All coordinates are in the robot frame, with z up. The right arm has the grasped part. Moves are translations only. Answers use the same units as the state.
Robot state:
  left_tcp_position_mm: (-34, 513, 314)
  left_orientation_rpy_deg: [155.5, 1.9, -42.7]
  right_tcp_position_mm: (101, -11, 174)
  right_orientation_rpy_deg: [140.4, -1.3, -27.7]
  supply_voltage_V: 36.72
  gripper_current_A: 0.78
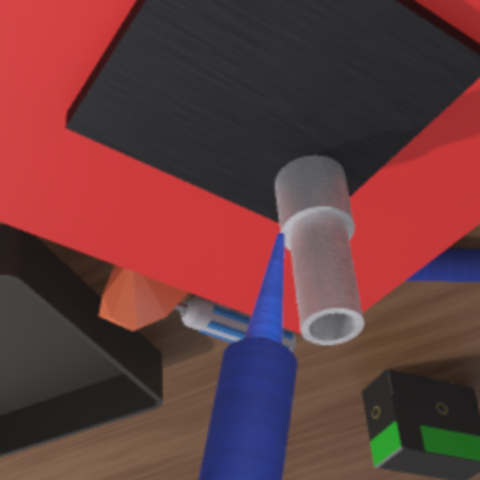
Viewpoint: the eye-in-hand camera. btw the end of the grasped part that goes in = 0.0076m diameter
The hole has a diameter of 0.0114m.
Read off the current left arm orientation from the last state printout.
[155.5, 1.9, -42.7]
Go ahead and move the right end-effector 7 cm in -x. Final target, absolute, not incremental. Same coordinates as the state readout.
(31, -11, 174)
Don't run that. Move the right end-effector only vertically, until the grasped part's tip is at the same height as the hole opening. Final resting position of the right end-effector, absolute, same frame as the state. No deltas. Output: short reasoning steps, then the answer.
Now at (101, -11, 174)
Move by (0, 0, -4)
x: 101 + 0 = 101
y: -11 + 0 = -11
z: 174 - 4 = 170
So: (101, -11, 170)
